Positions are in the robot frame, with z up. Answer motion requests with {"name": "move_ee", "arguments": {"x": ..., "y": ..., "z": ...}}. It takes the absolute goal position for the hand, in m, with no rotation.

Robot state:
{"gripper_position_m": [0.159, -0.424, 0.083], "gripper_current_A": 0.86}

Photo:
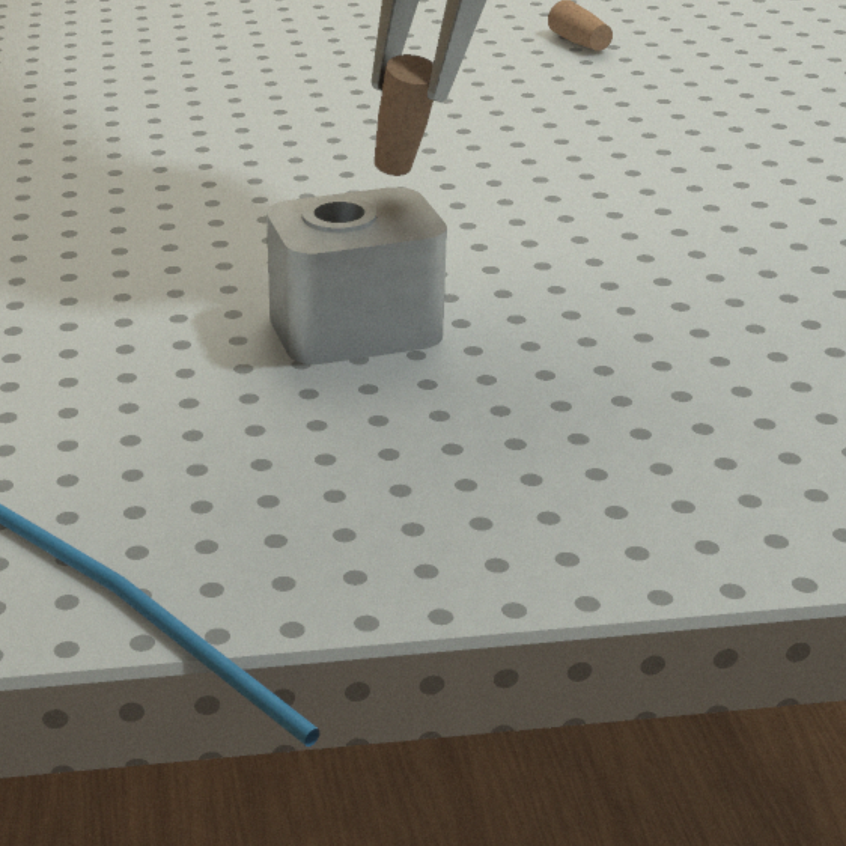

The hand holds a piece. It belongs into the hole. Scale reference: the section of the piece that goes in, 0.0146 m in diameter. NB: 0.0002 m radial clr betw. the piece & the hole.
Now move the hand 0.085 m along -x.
{"name": "move_ee", "arguments": {"x": 0.074, "y": -0.424, "z": 0.083}}
